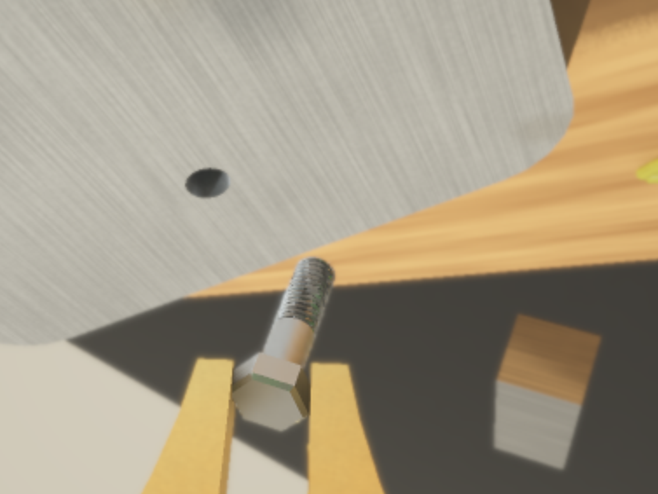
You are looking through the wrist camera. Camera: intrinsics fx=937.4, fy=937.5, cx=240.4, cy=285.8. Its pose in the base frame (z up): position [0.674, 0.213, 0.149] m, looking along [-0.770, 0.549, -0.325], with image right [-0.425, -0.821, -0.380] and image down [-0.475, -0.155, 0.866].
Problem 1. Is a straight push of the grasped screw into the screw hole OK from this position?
No. Swing the grasped screw's rear end 22 degrees right and 14 degrees away from the camera, pivoting on its tip. Move the grasped screw 11.9 mm left and 6.7 mm away from the camera. Then push it straight in.

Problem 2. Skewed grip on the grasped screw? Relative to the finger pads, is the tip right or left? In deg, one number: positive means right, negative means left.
13

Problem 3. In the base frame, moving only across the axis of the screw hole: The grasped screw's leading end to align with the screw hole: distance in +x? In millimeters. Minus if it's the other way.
-2.4

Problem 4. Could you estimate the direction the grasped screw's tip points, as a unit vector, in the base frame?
[-0.34, 0.24, -0.91]

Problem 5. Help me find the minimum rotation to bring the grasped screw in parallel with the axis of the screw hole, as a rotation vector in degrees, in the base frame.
[16, -17, -11]

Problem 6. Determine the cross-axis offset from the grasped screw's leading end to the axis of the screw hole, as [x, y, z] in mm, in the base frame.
[-2.4, 11.5, 7.1]
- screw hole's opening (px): (207, 183)
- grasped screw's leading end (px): (316, 271)
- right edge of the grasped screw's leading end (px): (336, 273)
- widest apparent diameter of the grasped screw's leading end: 41 px
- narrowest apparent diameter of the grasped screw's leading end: 29 px
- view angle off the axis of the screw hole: 49 degrees
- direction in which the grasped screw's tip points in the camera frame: [0.30, -0.66, 0.69]
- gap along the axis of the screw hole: 22.0 mm
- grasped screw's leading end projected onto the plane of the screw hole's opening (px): (290, 136)
